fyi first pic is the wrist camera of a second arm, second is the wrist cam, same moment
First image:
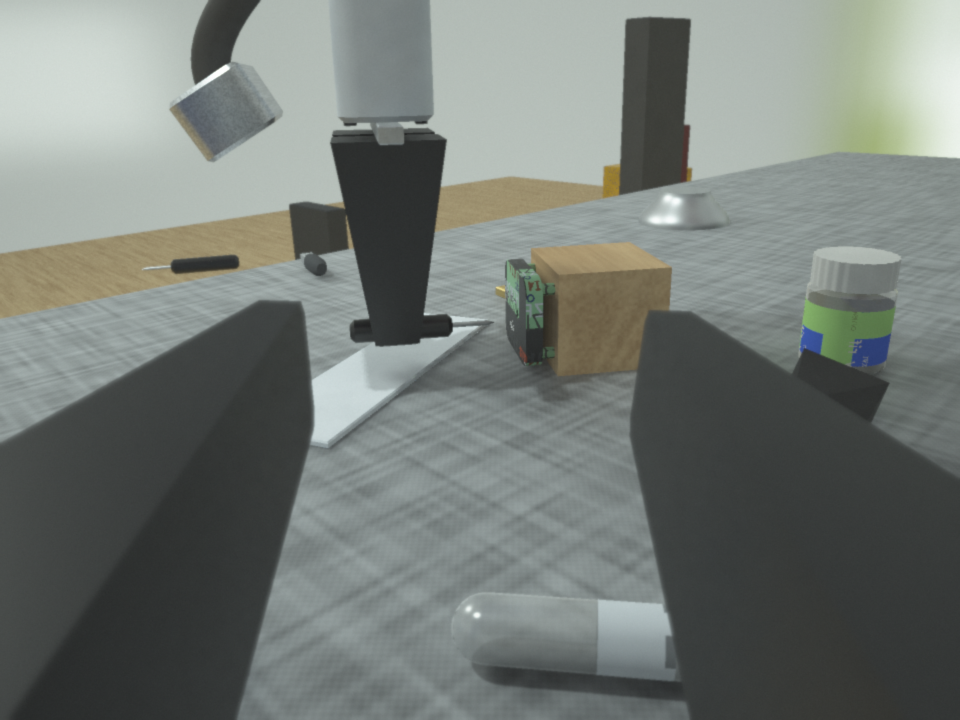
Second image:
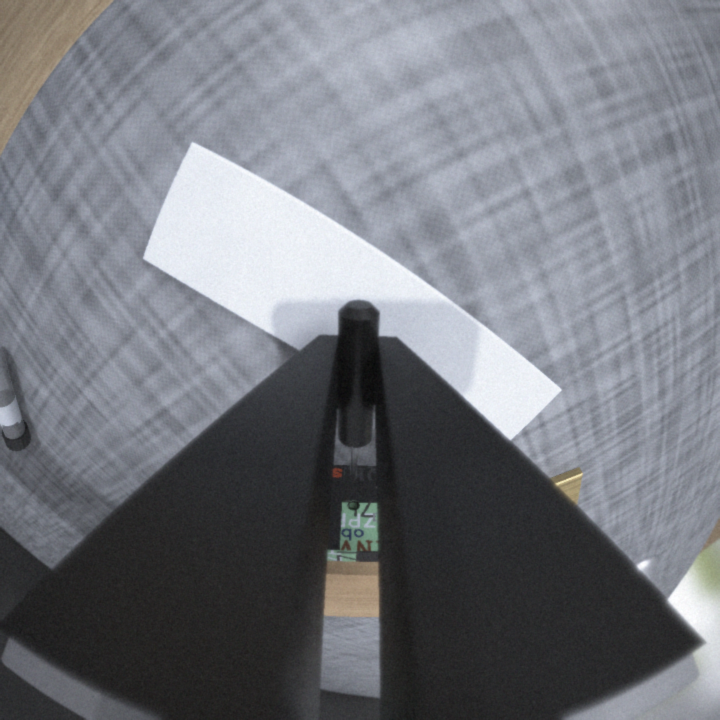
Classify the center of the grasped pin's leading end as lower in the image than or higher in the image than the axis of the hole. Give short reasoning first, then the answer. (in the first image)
Leading end at (494, 322), hole at (517, 313)
Gap along the axis ≈ 10.1 mm
Pushed straight in, it lands at (517, 320)
Its miss has a component of 7.3 px down in the image
Scale that way ≈ 2.3 px/mm
Offset = 7.3 / 2.3 = 3.2 mm
Answer: lower
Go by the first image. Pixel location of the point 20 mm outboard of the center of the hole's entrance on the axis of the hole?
(471, 316)
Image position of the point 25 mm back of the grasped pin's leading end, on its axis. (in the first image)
(437, 326)
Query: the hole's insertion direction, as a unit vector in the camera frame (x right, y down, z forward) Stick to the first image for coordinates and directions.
[0.99, -0.08, 0.14]
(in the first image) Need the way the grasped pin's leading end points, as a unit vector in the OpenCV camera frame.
[0.99, -0.07, 0.14]
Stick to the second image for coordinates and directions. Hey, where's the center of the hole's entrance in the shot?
(353, 505)
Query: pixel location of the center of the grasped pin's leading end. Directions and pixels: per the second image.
(353, 480)
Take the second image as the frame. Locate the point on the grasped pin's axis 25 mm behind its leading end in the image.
(355, 425)
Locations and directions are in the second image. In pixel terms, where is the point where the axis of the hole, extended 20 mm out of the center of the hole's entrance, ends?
(354, 467)
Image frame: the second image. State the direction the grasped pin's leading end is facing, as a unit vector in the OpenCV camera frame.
[-0.03, 0.87, 0.50]
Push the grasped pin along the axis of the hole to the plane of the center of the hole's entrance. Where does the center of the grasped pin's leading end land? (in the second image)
(353, 498)
